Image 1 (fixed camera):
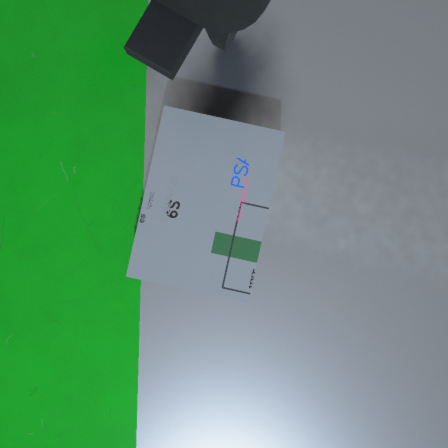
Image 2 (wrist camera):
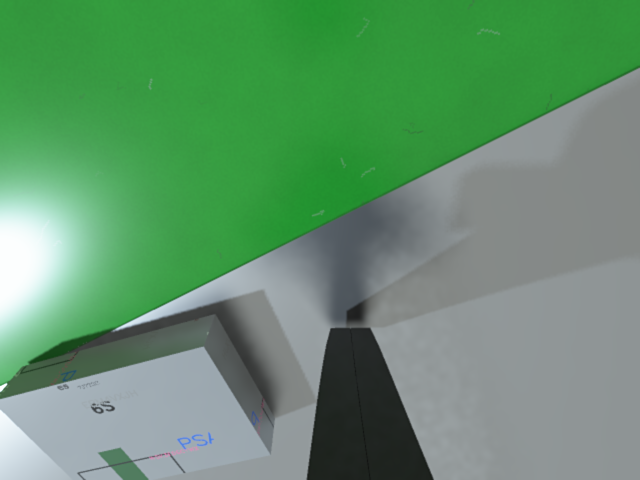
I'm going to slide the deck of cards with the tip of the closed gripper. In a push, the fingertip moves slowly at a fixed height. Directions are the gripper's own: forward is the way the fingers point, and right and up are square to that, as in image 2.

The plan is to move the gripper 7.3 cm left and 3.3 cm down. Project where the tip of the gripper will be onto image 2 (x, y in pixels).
(169, 397)

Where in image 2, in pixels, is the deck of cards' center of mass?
(146, 410)

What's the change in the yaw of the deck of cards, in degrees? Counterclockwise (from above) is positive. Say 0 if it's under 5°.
0

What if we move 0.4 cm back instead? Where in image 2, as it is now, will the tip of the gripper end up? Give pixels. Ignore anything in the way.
(350, 341)
